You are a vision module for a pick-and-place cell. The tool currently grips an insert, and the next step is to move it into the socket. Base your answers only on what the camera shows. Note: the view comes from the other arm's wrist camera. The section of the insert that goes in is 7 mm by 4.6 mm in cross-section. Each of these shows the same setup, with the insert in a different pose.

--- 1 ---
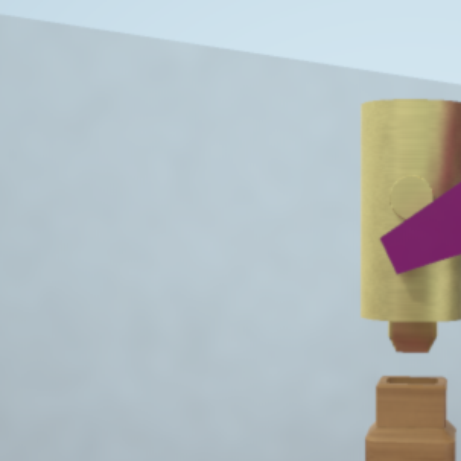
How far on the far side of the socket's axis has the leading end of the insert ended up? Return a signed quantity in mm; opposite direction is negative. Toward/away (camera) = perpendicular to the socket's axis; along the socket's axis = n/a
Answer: 0.0
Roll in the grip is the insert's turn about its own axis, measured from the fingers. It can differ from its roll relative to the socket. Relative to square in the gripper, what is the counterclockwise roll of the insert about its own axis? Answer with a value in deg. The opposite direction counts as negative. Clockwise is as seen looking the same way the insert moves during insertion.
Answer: 0
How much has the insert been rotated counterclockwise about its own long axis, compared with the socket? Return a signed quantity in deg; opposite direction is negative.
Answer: 0
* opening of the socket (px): (412, 380)
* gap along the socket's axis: 4.3 mm

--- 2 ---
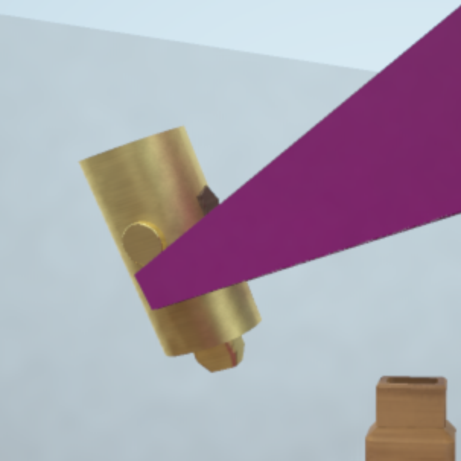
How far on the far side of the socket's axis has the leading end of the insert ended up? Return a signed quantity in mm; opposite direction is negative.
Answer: +7.4
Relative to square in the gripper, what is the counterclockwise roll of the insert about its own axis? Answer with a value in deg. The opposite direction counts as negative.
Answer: -13
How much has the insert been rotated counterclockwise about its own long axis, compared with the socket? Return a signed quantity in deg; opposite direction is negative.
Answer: -11
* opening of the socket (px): (412, 380)
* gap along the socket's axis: 1.0 mm

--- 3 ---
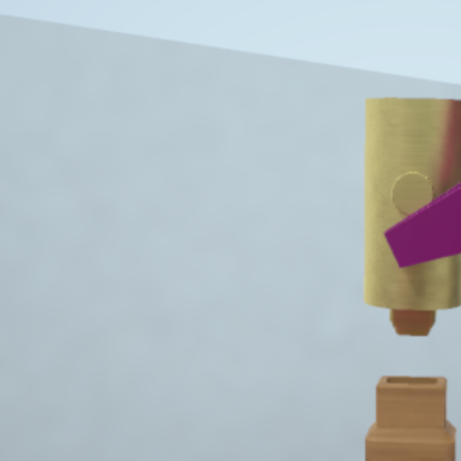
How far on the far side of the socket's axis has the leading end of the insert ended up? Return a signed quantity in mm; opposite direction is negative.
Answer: +7.6
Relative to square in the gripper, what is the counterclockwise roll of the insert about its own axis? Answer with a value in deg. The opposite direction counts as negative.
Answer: -2
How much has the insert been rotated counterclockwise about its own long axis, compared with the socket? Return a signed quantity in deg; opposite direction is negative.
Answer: -1
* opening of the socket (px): (412, 380)
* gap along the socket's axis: 5.9 mm

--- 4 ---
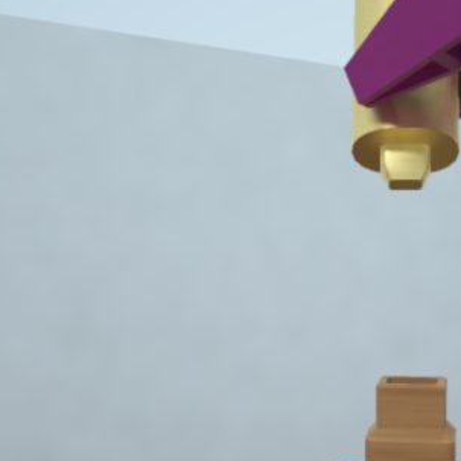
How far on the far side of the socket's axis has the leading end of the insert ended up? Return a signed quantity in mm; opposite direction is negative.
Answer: -0.6
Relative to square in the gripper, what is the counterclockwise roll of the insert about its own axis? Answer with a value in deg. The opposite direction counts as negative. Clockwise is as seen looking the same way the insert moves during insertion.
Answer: +24
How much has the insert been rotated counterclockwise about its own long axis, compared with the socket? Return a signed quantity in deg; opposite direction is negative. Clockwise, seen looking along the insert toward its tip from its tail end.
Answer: +3
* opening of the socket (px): (412, 380)
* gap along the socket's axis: 27.8 mm

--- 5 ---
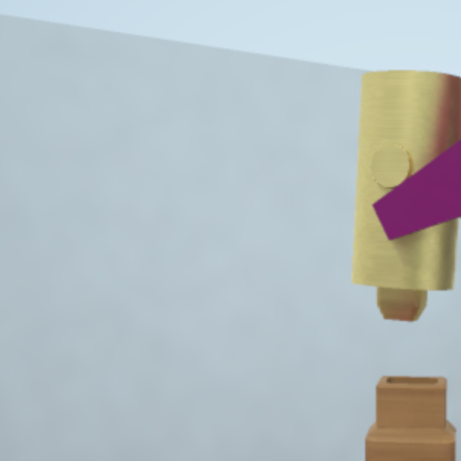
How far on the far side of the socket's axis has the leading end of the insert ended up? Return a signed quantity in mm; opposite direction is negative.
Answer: +3.5
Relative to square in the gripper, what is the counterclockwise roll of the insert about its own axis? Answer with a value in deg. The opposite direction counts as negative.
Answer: -17
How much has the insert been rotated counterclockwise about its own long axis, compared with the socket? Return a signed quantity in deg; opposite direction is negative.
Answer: -17
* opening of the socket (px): (412, 380)
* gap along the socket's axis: 8.5 mm

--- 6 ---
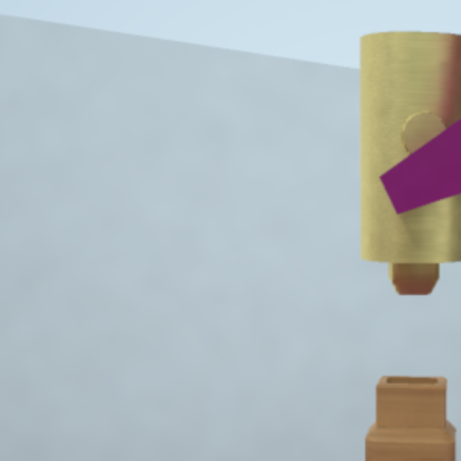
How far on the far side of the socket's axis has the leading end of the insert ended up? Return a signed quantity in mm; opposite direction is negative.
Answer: +0.2
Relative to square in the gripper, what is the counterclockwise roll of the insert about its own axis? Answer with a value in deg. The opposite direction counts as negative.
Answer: +12
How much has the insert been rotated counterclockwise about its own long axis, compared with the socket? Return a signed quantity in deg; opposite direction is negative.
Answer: +12
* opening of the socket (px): (412, 380)
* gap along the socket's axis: 12.7 mm

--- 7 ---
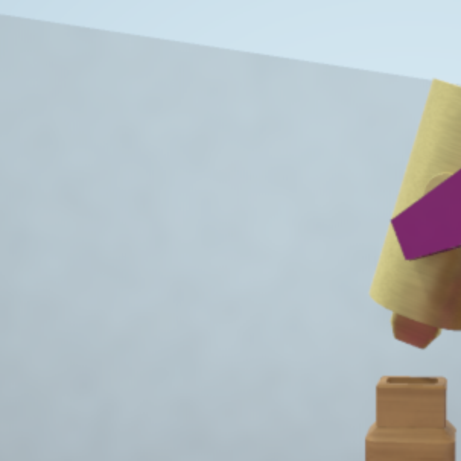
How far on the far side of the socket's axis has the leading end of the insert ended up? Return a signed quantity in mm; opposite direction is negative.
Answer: -3.6
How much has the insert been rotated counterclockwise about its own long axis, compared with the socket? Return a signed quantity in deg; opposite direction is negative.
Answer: -11
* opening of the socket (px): (412, 380)
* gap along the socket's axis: 6.3 mm

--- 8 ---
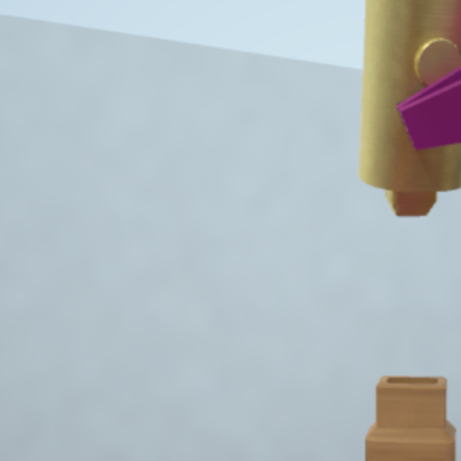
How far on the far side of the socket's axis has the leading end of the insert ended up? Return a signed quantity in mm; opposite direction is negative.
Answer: +2.6
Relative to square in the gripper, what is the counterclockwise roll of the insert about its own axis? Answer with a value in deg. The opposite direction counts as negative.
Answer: +9
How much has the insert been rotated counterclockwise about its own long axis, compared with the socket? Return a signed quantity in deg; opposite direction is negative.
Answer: +21
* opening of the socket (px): (412, 380)
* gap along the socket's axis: 24.0 mm
